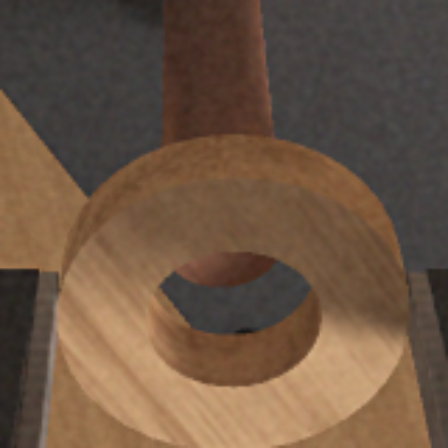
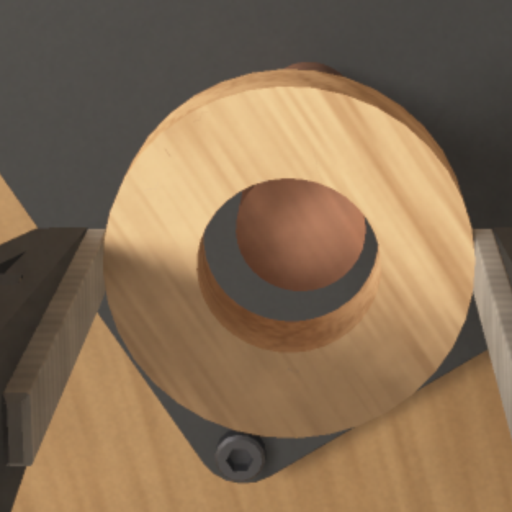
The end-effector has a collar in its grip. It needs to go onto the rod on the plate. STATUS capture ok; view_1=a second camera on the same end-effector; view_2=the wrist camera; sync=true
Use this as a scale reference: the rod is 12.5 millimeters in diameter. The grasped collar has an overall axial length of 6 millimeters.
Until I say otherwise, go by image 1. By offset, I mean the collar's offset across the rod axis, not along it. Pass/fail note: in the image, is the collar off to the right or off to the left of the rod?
Off to the right
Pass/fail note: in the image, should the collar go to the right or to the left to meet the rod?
To the left
